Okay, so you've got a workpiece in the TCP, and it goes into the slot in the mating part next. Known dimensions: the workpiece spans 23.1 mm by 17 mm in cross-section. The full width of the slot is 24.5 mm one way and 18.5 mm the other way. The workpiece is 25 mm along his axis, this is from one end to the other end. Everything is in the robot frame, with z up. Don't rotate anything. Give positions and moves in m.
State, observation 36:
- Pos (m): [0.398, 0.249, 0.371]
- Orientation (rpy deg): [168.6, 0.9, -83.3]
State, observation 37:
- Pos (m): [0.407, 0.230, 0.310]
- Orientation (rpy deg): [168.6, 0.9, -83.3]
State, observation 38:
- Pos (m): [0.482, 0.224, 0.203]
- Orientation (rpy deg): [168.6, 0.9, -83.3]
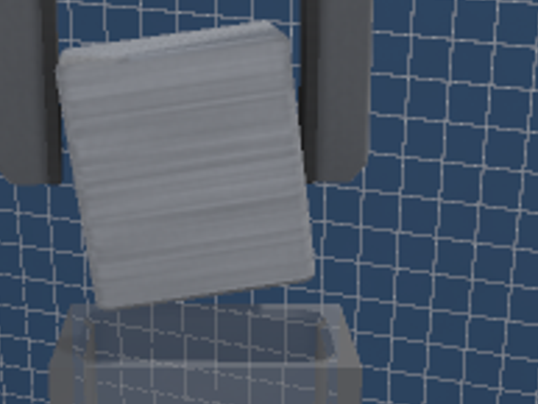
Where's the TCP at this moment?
[0.482, 0.224, 0.203]
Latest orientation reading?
[168.6, 0.9, -83.3]
